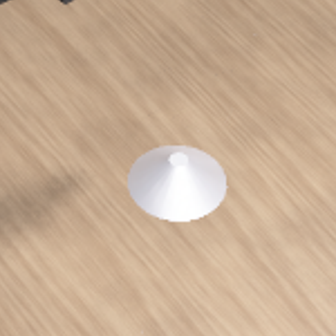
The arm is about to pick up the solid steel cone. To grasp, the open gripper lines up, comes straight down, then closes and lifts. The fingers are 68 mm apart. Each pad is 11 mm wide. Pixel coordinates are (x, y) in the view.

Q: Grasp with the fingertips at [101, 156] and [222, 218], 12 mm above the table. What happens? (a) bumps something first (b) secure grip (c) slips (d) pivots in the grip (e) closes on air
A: e
